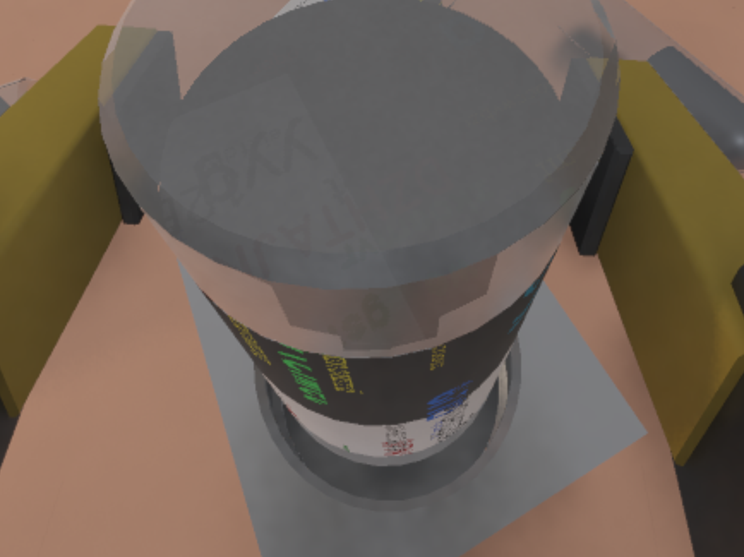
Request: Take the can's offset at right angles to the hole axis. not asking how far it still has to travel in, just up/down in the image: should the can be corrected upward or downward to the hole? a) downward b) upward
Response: a

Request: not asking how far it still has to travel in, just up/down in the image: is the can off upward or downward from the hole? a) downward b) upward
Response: b
